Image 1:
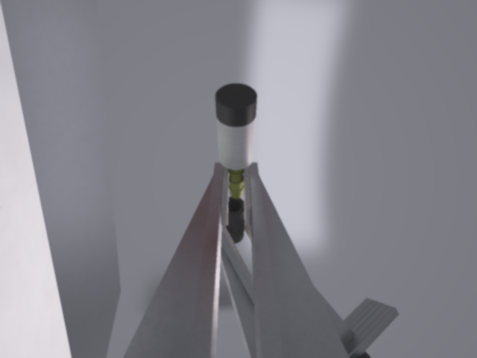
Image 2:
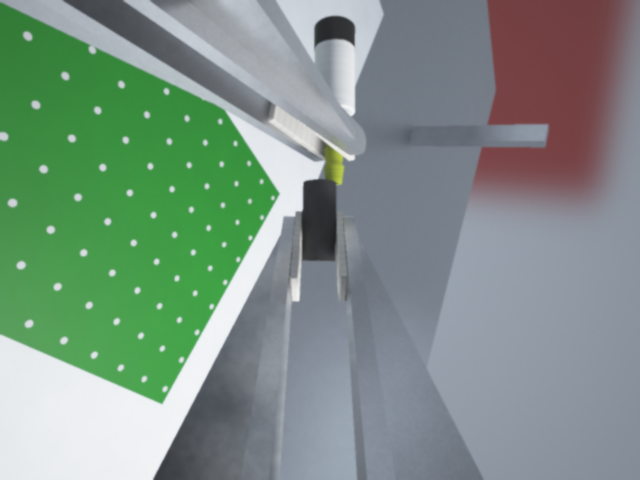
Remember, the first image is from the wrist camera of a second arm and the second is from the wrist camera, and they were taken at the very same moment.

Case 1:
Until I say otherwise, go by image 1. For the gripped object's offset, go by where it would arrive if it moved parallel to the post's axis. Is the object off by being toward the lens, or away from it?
Toward the lens, 6.7 mm.

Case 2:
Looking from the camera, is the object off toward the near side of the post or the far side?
Near side

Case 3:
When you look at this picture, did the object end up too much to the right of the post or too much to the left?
left

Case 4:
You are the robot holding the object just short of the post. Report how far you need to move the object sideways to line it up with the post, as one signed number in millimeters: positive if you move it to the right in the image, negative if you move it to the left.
+1.3 mm

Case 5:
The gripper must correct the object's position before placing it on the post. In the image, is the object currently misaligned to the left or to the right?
To the left
